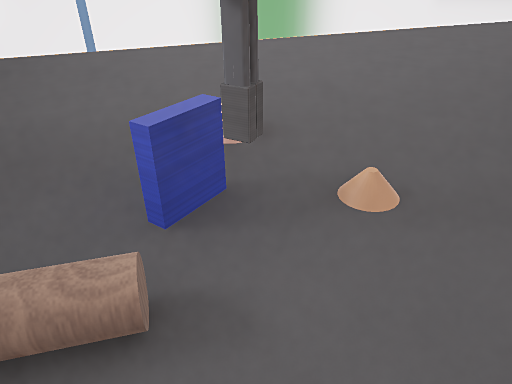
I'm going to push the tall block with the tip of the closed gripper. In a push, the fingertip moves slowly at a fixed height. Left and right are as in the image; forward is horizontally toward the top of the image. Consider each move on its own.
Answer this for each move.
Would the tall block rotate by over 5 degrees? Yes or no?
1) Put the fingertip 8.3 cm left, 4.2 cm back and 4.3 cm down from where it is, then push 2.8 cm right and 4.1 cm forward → No
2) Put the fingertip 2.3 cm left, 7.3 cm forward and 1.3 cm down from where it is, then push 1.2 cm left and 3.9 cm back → No
